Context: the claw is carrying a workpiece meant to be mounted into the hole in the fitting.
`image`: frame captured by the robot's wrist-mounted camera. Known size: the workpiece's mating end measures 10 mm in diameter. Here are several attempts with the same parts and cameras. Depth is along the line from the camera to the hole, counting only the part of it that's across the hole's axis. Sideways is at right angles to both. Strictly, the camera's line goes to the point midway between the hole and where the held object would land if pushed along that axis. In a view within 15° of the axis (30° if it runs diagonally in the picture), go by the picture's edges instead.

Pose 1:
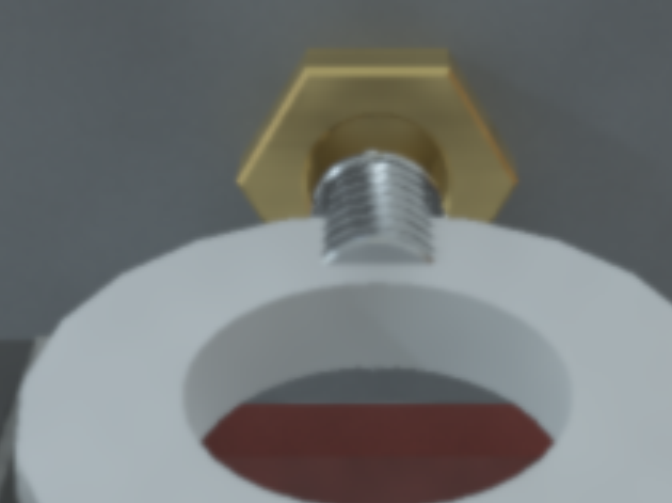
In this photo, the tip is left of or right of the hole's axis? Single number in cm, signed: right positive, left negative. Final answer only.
0.00
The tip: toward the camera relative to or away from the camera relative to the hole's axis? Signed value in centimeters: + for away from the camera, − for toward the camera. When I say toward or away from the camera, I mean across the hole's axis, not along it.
0.00

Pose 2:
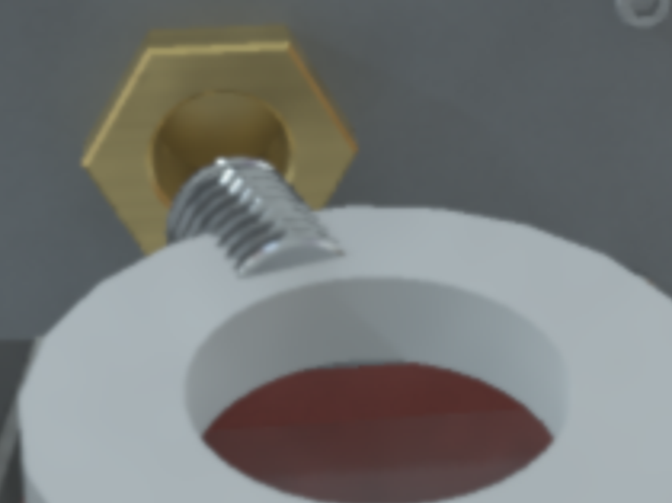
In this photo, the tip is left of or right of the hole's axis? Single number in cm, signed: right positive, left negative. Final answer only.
0.03
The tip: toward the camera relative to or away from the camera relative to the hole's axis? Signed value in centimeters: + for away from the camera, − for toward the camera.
0.02

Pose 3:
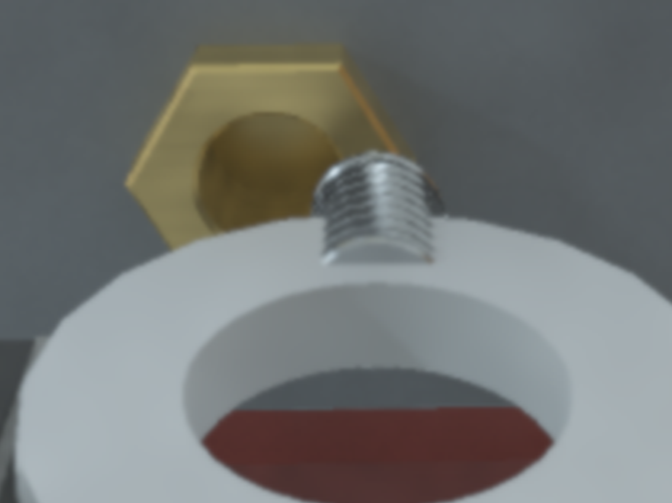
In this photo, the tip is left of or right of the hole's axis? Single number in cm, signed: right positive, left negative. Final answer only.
0.80
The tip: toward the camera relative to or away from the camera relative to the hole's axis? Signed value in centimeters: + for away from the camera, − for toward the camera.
0.11

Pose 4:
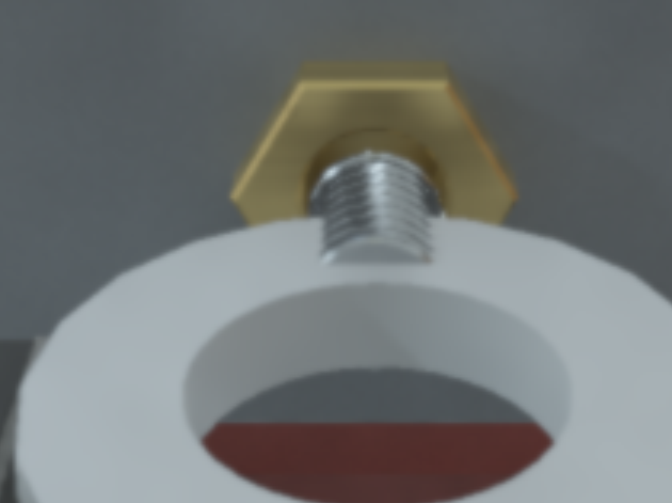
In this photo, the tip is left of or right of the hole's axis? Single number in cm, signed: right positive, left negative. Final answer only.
0.01
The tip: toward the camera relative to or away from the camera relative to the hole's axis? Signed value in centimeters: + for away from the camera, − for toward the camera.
0.00

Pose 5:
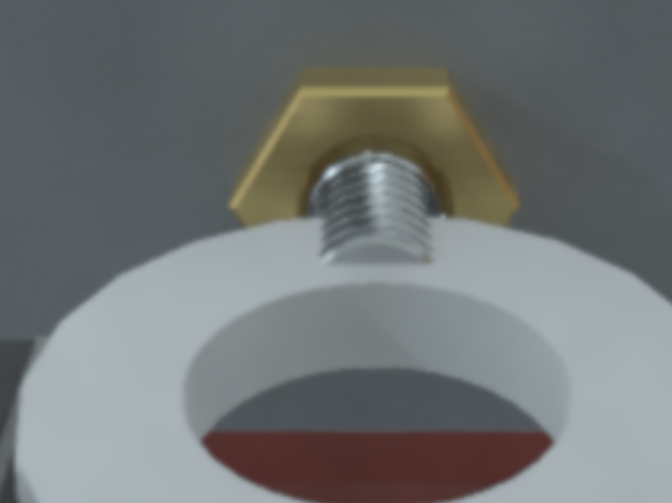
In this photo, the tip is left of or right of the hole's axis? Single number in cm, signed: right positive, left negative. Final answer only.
0.00
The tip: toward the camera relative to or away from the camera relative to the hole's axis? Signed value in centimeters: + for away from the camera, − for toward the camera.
0.00

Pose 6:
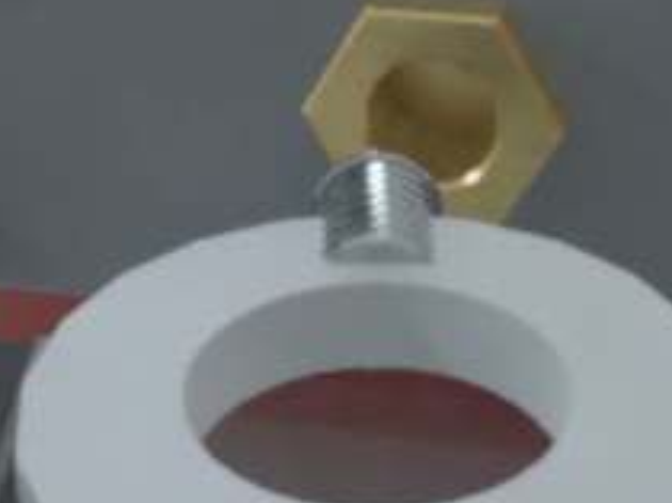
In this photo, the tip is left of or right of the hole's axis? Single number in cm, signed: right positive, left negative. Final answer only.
-0.11
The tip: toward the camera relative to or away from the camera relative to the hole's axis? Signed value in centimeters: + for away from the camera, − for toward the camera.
0.19

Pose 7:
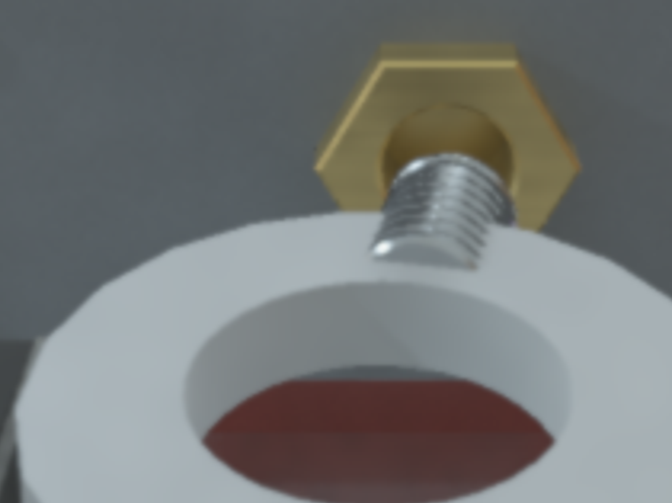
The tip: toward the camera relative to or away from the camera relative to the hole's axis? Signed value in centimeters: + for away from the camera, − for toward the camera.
-0.24

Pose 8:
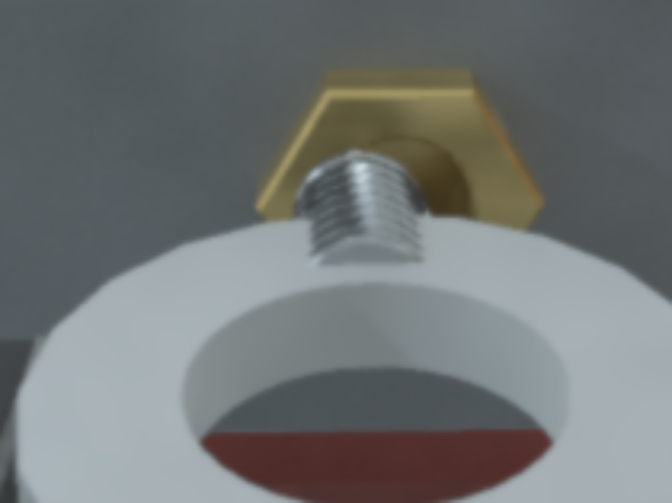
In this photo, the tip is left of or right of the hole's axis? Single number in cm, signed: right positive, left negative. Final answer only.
-0.30
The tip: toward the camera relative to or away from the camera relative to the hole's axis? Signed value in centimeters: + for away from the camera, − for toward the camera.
-0.06
